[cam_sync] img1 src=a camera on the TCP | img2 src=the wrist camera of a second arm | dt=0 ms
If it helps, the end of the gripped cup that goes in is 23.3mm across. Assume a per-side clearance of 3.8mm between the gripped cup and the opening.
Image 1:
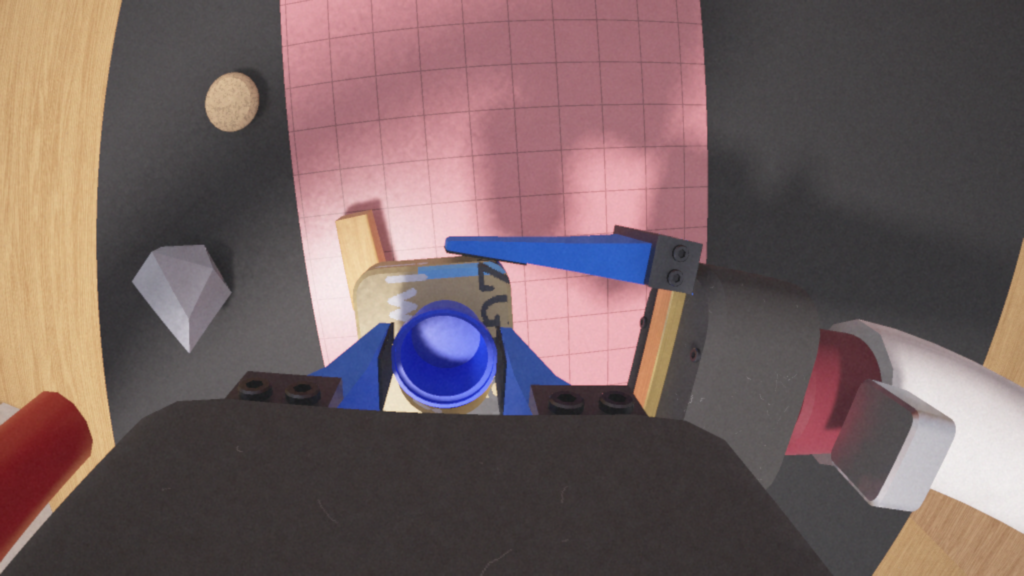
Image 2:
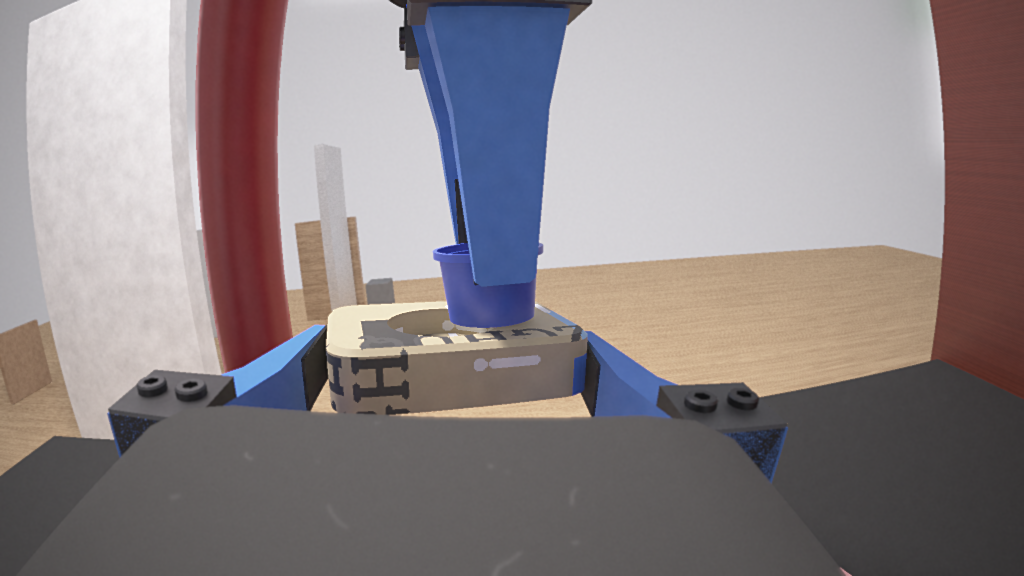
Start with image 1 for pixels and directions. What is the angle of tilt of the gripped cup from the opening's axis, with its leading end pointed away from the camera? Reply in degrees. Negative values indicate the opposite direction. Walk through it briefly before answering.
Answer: Leading end at (445, 335)
10 mm back along its center line: (444, 347)
If it were straight, that would be at (444, 345)
The difference has a component of 2.3 px away from the camera
At about 3.24 px/mm, that's 2.3 / 3.24 = 0.7 mm
Its rear end leans asin(0.7 / 10) = 4° that way, so its leading end points toward the camera
Answer: -4

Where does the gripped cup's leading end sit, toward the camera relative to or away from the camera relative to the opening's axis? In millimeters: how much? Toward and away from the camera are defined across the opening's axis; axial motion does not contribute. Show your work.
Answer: Image 1: leading end at (445, 335), opening at (444, 374)
Image 2: leading end at (492, 316), opening at (443, 321)
Let g be the gap along the axis, d the offset away from image 1's camera, and s the offset to the right in image 1
s ≈ -0.7 mm
In image 1 it looks -12.1 mm out along the axis: 0.36 g + 0.93 d + 0.01 s = -12.1
In image 2 it looks 1.2 mm out along the axis: 0.97 g - 0.01 d - 0.24 s = 1.2
Solving: g = 0.9 mm, d = -13.4 mm
Answer: Toward, 13.4 mm
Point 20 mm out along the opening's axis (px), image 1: (442, 399)
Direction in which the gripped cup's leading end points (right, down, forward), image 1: [-0.09, -0.27, 0.96]
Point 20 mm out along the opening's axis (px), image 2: (443, 248)
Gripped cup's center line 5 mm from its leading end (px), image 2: (490, 298)
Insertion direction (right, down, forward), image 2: [-0.02, 0.98, 0.18]
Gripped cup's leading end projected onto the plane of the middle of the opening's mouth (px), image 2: (492, 319)
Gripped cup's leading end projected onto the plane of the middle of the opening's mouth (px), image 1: (445, 334)

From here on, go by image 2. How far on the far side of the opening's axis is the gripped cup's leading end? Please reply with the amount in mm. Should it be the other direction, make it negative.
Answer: +1.7
